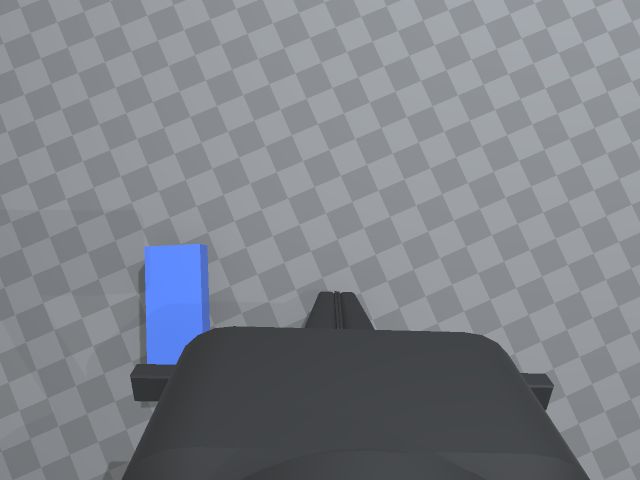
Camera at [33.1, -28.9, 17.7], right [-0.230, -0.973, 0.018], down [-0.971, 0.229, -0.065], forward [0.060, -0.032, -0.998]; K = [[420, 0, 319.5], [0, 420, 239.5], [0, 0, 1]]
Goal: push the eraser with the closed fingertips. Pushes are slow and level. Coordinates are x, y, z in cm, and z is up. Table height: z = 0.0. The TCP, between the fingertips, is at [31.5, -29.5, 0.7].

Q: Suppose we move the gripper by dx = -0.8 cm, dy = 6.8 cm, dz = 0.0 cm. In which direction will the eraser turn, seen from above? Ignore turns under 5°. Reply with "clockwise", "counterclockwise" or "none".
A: clockwise

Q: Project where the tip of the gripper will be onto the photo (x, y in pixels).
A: [174, 363]

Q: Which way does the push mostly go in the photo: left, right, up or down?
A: left

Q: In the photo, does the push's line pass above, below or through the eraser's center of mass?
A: Below it
